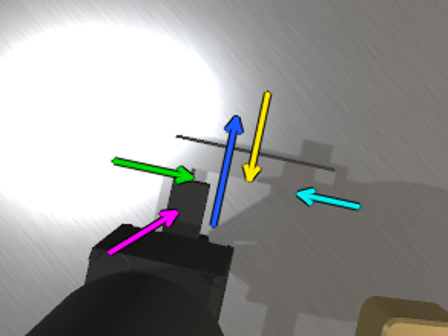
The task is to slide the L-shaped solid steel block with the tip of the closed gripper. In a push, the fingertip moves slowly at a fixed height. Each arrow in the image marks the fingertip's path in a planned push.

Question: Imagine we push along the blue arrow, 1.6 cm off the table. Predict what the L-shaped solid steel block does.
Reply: It slides along with almost no turn.
